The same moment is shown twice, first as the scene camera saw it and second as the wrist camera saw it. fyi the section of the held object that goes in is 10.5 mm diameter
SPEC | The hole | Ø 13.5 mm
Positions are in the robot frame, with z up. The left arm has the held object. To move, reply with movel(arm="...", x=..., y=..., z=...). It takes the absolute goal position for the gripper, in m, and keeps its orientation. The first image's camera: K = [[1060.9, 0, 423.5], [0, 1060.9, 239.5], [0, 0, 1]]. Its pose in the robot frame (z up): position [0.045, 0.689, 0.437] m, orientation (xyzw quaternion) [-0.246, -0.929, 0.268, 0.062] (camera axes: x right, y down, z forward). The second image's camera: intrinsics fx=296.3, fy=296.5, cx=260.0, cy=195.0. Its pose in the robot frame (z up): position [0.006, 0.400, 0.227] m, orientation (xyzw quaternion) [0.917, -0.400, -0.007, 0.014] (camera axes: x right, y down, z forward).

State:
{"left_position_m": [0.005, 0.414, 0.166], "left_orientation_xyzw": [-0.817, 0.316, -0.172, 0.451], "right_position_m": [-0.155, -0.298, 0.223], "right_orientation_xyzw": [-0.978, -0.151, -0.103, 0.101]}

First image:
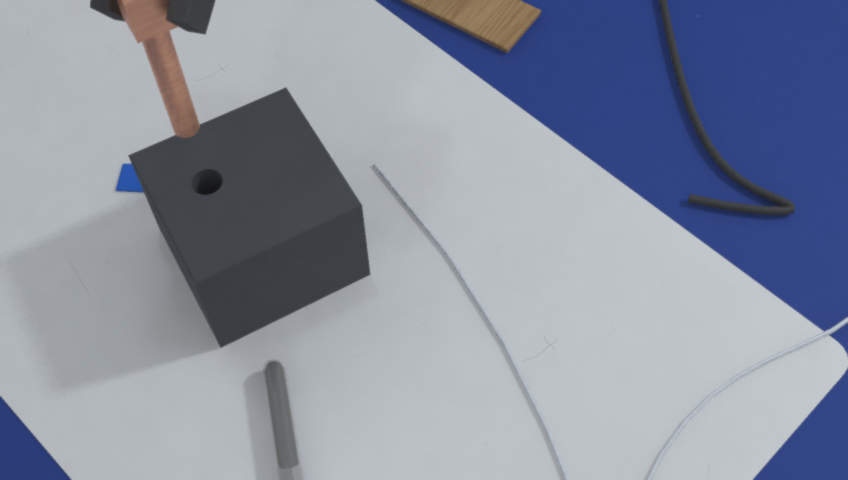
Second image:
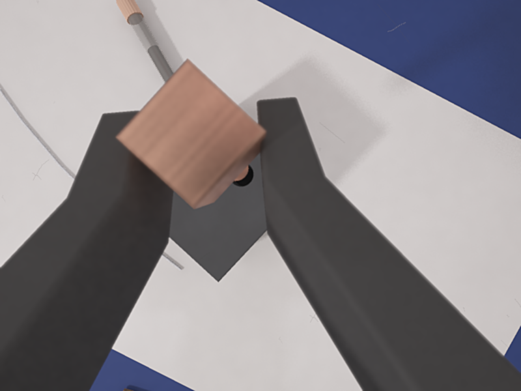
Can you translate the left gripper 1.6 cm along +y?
movel(arm="left", x=0.005, y=0.430, z=0.166)
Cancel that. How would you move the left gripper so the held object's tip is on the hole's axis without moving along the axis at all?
movel(arm="left", x=0.004, y=0.414, z=0.166)
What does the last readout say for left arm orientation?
[-0.817, 0.316, -0.172, 0.451]
